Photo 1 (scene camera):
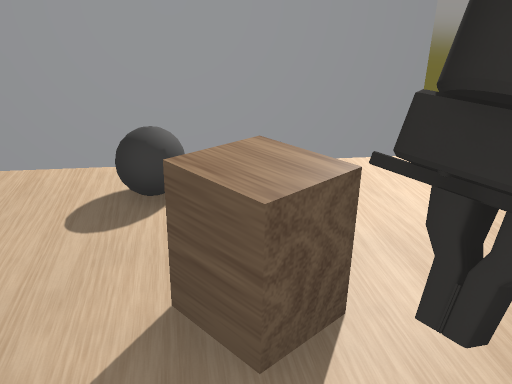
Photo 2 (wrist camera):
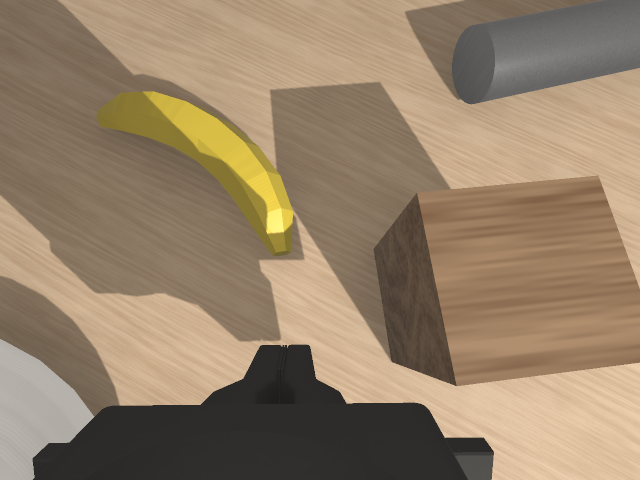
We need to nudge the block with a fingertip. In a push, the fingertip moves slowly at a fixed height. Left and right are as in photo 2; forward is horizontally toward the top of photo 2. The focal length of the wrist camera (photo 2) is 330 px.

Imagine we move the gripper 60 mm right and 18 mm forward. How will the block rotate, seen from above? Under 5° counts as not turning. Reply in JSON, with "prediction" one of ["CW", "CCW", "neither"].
{"prediction": "CCW"}
